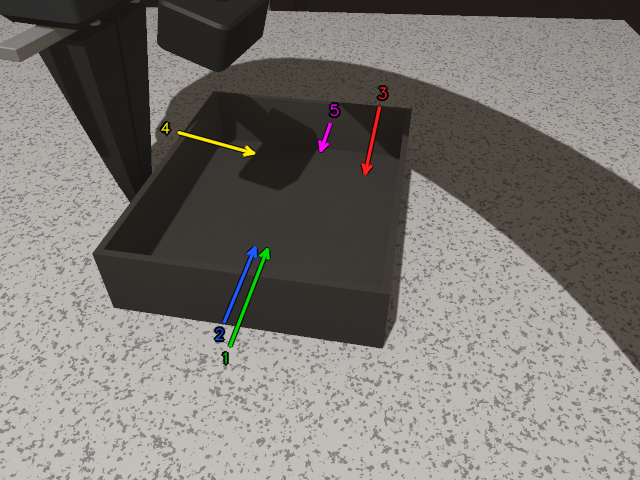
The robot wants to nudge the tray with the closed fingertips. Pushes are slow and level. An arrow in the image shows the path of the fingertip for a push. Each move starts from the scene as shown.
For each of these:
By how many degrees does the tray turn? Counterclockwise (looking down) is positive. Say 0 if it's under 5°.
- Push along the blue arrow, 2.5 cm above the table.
0
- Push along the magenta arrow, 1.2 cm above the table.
0
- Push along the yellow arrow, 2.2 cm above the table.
-12
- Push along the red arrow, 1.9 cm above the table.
-17
